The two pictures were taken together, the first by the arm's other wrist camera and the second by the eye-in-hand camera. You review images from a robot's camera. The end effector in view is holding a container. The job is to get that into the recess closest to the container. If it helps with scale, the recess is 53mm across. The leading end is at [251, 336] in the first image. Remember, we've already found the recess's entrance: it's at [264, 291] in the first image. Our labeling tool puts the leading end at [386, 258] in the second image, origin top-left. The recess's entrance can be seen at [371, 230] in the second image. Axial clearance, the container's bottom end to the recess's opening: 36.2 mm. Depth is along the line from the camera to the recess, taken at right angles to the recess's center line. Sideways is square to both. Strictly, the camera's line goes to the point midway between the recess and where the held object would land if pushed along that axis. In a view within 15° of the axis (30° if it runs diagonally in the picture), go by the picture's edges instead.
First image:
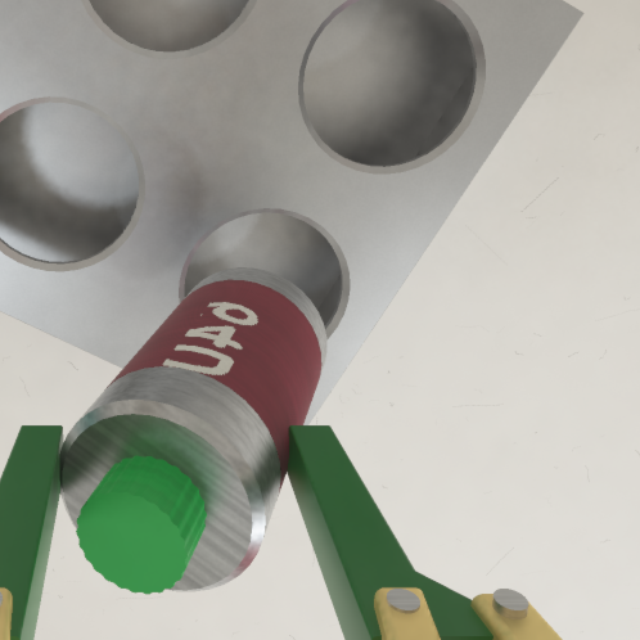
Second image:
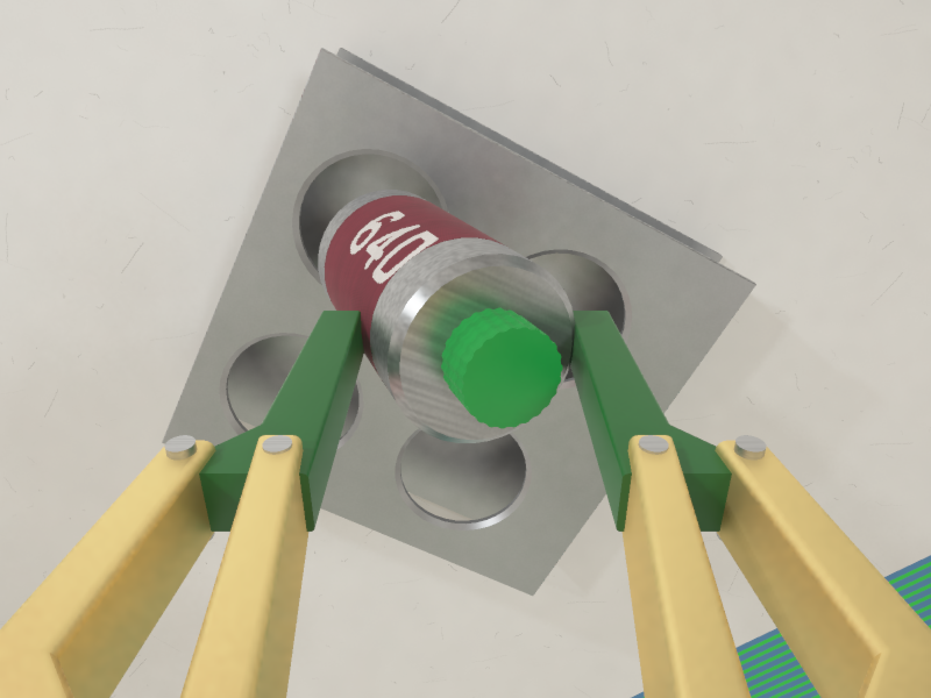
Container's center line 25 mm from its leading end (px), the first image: [229, 374]
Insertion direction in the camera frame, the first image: [0.00, -0.32, 0.95]
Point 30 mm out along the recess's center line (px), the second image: [360, 253]
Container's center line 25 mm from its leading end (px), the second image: [410, 281]
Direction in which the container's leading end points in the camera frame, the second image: [-0.36, -0.36, 0.86]
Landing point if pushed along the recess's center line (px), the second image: [397, 230]
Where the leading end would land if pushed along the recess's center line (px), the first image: [236, 291]
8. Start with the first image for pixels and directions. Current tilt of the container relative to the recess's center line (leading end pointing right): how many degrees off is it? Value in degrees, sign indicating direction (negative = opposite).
19.8
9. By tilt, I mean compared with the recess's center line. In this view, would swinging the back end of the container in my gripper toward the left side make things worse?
Yes
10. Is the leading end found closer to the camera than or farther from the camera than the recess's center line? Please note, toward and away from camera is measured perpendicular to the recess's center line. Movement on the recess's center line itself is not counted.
Closer
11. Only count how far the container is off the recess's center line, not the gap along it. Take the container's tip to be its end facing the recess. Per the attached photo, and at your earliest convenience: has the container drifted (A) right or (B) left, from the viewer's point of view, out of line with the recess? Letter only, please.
B
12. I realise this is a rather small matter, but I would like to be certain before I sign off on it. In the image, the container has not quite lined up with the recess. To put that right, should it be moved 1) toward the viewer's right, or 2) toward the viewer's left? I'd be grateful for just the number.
1
